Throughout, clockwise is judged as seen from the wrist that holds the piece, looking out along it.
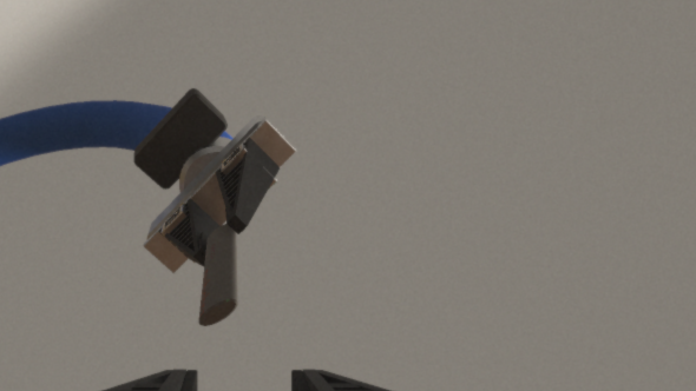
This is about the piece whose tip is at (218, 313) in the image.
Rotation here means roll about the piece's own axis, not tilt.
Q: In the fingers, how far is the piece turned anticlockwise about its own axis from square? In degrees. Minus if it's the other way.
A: 11
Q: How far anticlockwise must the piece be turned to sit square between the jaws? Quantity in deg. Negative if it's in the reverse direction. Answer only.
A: -11
